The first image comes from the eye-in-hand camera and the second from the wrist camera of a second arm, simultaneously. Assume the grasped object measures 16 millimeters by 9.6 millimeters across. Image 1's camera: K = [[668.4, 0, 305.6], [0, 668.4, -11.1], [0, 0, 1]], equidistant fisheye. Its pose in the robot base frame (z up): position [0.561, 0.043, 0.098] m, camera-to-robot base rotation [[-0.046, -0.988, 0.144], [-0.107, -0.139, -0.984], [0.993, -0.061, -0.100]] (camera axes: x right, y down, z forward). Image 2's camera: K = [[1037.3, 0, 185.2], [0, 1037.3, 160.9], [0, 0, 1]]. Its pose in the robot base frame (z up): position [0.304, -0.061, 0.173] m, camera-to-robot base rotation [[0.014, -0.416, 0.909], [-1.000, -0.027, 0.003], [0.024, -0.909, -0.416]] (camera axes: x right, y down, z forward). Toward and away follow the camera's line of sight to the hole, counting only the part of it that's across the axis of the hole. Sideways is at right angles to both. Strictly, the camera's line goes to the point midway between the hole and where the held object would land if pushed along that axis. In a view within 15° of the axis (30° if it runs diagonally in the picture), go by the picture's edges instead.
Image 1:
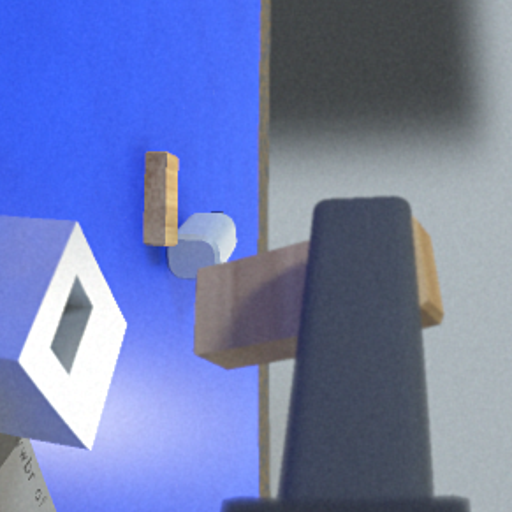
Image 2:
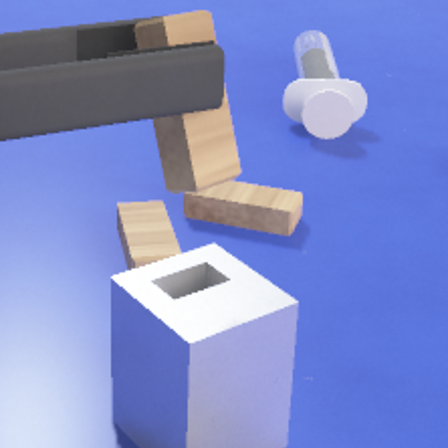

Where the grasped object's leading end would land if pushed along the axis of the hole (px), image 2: (201, 276)
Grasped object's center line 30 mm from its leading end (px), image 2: (180, 58)
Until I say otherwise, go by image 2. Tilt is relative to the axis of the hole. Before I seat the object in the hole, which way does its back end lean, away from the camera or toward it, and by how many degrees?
Away from the camera, by 17 degrees.
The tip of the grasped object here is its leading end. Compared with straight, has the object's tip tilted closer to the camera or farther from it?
Closer to the camera.
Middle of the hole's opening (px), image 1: (72, 326)
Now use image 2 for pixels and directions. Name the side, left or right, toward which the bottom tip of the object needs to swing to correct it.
left
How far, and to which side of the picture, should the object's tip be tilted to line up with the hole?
13° to the left
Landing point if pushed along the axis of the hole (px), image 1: (77, 311)
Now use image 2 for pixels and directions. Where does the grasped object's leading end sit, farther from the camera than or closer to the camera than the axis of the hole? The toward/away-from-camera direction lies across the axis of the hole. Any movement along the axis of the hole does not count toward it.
Farther
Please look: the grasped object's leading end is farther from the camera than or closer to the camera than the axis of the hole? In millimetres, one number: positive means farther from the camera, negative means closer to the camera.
+2.0
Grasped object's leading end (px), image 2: (205, 185)
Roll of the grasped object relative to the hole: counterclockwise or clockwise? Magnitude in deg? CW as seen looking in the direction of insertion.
Counterclockwise, 14°
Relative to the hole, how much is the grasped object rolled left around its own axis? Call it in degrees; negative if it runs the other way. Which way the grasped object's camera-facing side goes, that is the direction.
-14
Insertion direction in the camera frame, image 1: [-0.99, 0.06, 0.10]
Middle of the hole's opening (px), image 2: (190, 280)
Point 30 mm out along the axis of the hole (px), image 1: (236, 338)
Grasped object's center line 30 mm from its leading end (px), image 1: (368, 283)
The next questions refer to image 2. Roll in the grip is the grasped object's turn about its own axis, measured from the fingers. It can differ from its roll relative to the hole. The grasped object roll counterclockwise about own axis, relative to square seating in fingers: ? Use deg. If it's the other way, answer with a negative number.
+25
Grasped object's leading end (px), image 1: (207, 320)
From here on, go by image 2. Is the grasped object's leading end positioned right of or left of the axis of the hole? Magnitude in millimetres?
Right, 2.7 mm
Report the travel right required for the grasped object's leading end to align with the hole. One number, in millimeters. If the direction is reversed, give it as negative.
-2.7
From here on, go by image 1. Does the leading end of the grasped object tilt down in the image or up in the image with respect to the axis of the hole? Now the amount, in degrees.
Down, 11°
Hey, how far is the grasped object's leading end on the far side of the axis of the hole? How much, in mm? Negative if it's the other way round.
+1.8
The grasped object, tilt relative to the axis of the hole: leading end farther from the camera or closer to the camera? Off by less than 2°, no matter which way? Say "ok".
Farther
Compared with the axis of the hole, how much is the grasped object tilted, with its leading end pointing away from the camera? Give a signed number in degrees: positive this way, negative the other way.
+18
